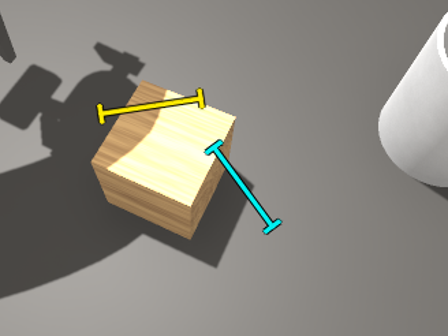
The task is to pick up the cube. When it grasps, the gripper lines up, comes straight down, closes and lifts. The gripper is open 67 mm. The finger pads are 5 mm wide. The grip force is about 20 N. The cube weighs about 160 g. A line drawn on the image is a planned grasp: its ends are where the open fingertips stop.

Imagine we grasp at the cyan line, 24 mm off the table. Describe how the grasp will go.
A finger hits the cube on the way in.
